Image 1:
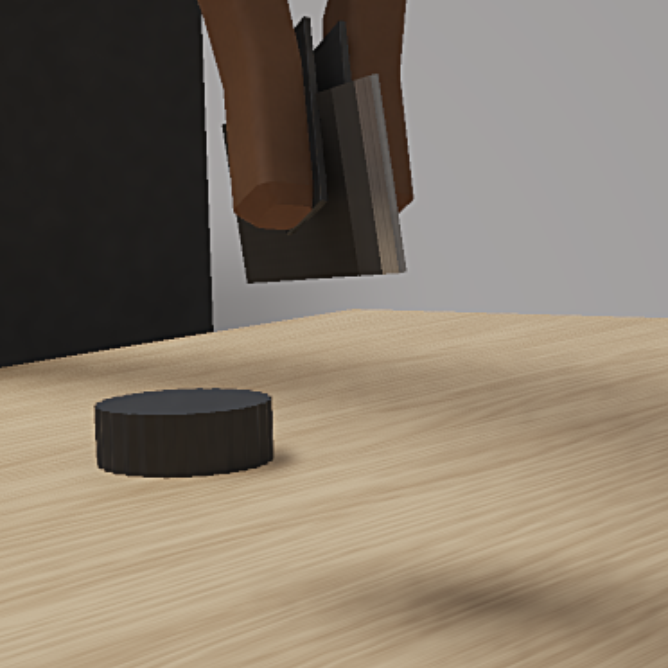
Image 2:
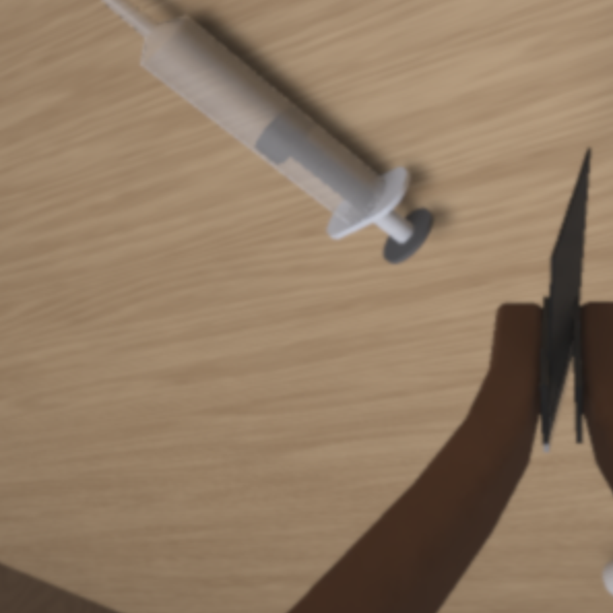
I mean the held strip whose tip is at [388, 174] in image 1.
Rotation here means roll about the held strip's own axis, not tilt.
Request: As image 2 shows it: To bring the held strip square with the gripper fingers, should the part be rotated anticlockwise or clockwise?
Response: Anticlockwise
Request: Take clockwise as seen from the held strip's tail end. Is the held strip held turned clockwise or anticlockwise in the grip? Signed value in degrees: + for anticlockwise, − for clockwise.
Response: -14
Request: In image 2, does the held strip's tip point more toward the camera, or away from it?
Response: Away
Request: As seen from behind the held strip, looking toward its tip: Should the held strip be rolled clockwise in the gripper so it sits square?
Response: No
